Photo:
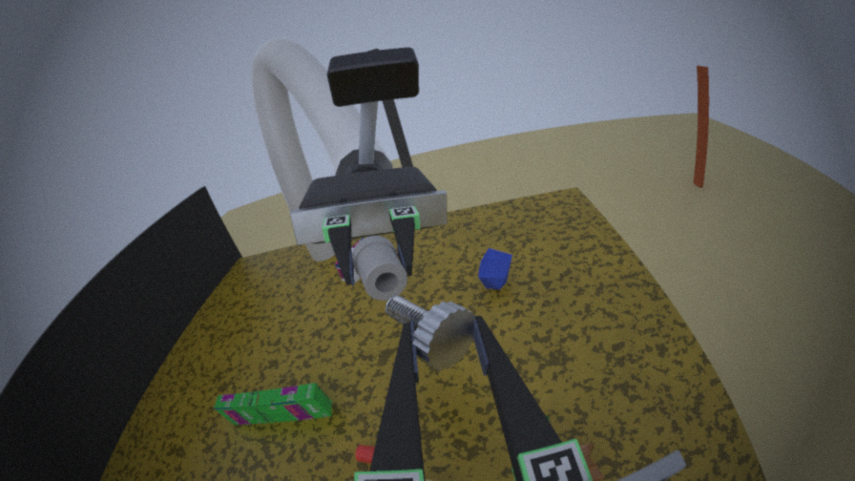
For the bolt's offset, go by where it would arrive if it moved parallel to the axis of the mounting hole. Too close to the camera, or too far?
Too far.
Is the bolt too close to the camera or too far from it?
Too far
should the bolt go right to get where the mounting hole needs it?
yes
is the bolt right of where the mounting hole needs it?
no
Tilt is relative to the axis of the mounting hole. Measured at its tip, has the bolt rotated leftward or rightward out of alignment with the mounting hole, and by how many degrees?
Leftward, 22°
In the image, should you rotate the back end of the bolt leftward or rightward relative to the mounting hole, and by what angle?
Leftward, 22°
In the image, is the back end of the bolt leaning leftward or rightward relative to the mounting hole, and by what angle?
Rightward, 22°
